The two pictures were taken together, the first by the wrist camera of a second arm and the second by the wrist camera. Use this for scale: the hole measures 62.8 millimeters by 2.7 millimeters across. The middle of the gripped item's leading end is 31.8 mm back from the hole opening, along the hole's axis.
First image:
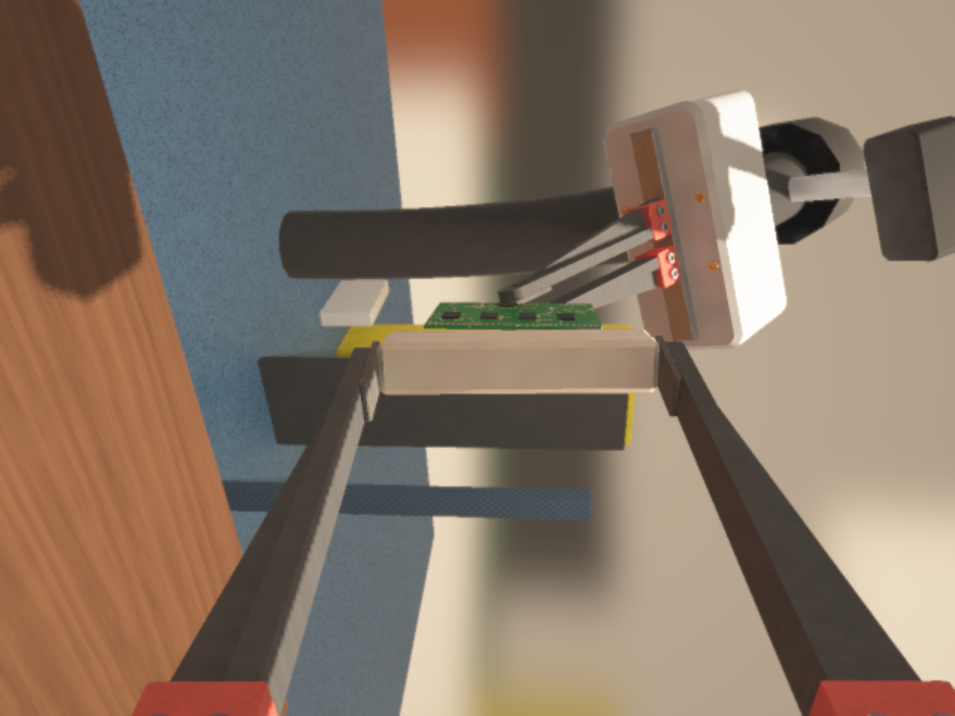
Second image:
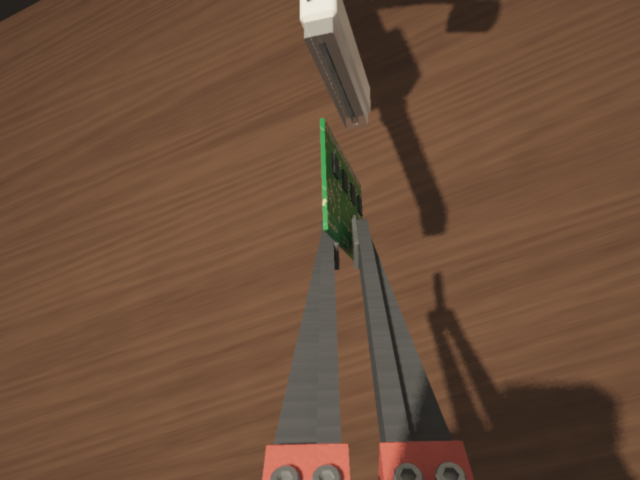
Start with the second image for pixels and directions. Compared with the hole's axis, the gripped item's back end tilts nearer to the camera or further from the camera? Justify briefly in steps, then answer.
Leading end at (343, 156)
30 mm back along its center line: (346, 222)
If it were straight, that would be at (344, 223)
The difference has a component of 0.9 px nearer to the camera
At about 0.73 px/mm, that's 0.9 / 0.73 = 1.2 mm
Its back end leans asin(1.2 / 30) = 2° that way, so its leading end points further from the camera
Answer: Nearer
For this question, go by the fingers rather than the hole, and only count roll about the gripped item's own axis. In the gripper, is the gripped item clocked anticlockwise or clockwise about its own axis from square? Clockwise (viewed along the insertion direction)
Anticlockwise
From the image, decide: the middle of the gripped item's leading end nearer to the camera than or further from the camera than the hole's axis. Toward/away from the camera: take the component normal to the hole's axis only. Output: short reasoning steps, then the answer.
The second image: leading end at (343, 156), hole at (341, 89)
The first image: leading end at (512, 328), hole at (515, 348)
Let g be the gap along the axis, d the offset away from the second image's camera, and s the offset to the right in the second image
s ≈ 0.4 mm
In the second image it looks 26.9 mm out along the axis: 0.83 g + 0.56 d = 26.9
In the first image it looks -0.8 mm across the axis (right is positive): -0.99 d - 0.17 s = -0.8
Solving: g = 31.9 mm, d = 0.7 mm
Answer: Further
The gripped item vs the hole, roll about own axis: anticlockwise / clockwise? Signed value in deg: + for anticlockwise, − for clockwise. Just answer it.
1
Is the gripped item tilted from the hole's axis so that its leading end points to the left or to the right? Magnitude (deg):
Left, 1 degree
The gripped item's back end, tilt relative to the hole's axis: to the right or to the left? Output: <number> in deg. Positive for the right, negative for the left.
1
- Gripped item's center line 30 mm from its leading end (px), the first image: (514, 310)
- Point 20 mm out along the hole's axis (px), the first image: (515, 335)
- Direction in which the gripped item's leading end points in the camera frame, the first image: [-0.08, 0.27, -0.96]
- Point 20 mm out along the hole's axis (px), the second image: (342, 130)
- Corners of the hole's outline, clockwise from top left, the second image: (318, 43), (325, 42), (358, 124), (353, 124)
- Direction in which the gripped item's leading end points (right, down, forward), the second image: [-0.03, -0.95, 0.30]
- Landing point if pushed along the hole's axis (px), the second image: (342, 90)
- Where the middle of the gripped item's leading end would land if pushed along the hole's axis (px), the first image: (513, 348)
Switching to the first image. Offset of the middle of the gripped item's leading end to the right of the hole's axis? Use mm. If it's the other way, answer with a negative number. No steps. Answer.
-0.8
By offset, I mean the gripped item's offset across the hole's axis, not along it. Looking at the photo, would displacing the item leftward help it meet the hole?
No
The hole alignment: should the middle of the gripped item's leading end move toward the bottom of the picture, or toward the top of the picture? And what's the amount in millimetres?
Down, 0.2 mm
